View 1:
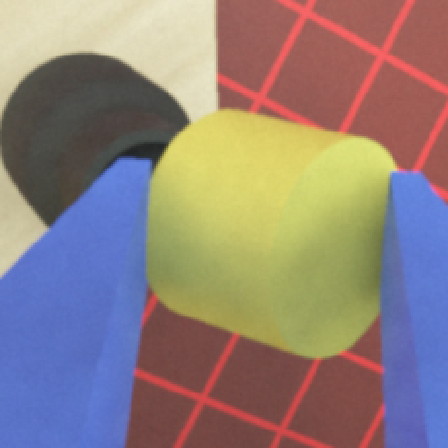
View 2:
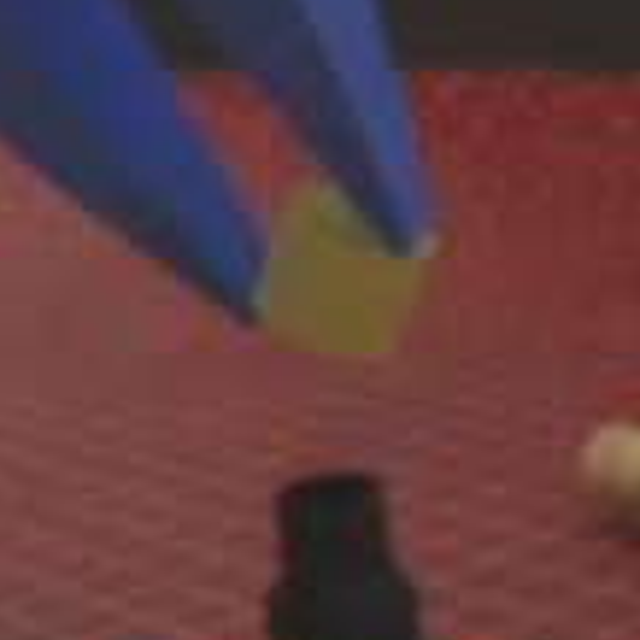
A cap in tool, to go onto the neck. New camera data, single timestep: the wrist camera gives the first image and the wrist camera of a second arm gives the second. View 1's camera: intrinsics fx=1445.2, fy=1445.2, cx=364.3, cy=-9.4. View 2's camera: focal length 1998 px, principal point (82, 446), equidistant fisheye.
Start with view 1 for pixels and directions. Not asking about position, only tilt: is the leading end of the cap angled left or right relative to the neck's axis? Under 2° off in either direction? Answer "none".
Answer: left
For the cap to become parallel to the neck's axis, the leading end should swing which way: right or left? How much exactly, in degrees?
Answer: 29° right
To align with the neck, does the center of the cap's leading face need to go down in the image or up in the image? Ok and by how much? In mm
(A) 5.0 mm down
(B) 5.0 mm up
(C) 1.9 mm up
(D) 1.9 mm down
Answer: A
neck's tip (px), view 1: (149, 197)
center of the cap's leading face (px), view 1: (213, 211)
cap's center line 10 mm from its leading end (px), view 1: (282, 231)
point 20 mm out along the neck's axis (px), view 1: (196, 242)
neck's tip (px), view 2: (327, 487)
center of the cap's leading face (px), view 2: (323, 323)
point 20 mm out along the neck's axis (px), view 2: (313, 363)
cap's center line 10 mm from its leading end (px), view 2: (345, 267)
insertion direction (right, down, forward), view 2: [0.14, 0.95, 0.26]
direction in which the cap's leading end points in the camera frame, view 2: [-0.29, 0.83, 0.49]
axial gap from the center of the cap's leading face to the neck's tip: 25.1 mm
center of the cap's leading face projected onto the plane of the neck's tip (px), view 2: (340, 477)
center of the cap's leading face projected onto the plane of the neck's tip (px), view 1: (151, 158)
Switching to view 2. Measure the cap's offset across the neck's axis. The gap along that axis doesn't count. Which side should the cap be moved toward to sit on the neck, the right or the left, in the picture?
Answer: left
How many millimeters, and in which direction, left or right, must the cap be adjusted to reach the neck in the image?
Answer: 2.2 mm, left
